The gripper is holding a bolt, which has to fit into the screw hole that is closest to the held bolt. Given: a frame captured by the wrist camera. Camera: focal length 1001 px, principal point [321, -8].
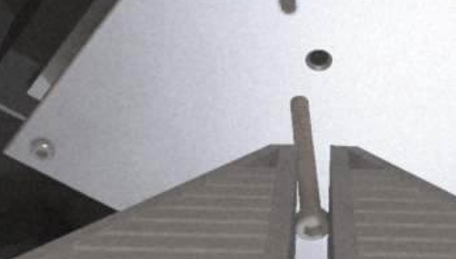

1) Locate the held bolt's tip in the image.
[299, 102]
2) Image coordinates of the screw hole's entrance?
[318, 60]
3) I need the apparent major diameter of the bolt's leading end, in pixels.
19 px
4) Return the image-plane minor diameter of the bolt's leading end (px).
15 px
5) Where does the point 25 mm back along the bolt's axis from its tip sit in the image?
[311, 219]
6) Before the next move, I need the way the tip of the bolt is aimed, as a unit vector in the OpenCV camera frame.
[-0.09, -0.54, 0.84]
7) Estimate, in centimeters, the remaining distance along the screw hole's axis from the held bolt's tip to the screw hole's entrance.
1.34 cm
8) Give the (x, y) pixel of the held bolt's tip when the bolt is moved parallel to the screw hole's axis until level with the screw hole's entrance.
[301, 51]
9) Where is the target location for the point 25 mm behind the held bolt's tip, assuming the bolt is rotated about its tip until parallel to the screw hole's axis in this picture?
[294, 219]
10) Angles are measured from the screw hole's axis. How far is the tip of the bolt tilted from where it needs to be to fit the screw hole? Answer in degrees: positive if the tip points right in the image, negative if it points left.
-5°
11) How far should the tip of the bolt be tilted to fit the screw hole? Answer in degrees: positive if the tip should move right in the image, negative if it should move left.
+5°
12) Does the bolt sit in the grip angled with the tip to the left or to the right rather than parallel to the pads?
left
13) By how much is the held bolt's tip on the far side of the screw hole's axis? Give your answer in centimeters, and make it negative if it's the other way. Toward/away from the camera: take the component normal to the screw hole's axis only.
-0.18
